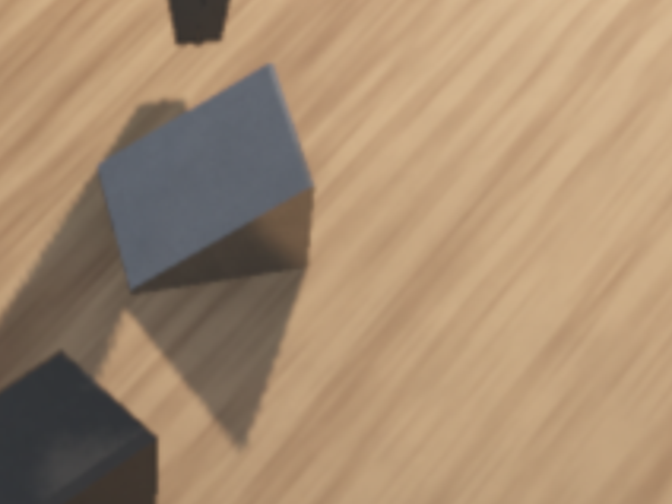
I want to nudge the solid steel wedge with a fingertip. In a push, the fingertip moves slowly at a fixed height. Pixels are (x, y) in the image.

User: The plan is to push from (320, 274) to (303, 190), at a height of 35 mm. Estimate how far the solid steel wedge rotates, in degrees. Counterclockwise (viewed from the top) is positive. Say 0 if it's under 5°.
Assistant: 9

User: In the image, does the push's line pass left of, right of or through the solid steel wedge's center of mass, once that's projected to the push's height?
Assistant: Right of it

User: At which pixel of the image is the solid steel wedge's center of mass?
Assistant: (227, 187)
